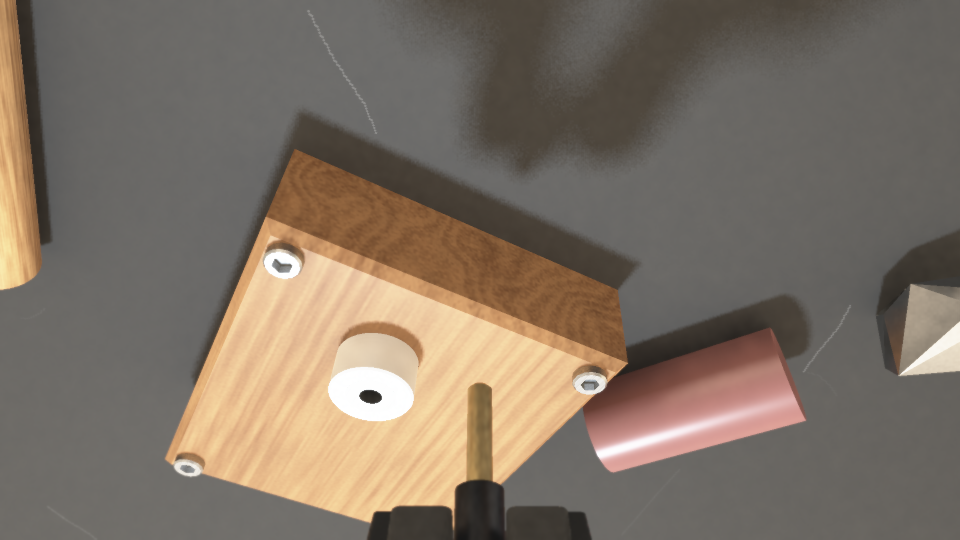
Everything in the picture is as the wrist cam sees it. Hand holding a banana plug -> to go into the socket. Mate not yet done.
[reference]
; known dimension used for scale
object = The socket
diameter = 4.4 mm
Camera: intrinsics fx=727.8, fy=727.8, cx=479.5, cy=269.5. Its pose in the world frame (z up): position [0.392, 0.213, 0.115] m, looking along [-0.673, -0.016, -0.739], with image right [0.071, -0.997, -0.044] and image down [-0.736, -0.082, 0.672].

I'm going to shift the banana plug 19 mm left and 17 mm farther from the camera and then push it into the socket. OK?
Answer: No. Tilt the banana plug's back end 3° left and 5° closer to the camera, pivoting on its tip. Then make that move, and push it straight in.
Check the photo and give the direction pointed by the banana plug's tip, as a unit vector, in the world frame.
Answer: [0.09, 0.05, -0.99]
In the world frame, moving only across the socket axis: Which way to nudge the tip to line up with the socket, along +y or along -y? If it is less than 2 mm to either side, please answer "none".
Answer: +y
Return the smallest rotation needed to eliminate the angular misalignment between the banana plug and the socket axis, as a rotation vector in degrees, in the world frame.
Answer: [-3, 5, 0]
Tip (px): (479, 387)
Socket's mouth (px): (370, 396)
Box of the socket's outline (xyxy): [359, 389, 382, 403]
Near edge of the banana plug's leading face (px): (481, 382)
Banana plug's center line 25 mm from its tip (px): (479, 537)
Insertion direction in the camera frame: [0.04, -0.67, 0.74]
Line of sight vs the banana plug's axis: 57°
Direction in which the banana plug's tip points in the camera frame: [0.00, -0.74, 0.67]
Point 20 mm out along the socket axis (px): (352, 492)
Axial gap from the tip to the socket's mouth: 9 mm
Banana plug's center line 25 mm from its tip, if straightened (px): (471, 529)
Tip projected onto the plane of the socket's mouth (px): (482, 348)
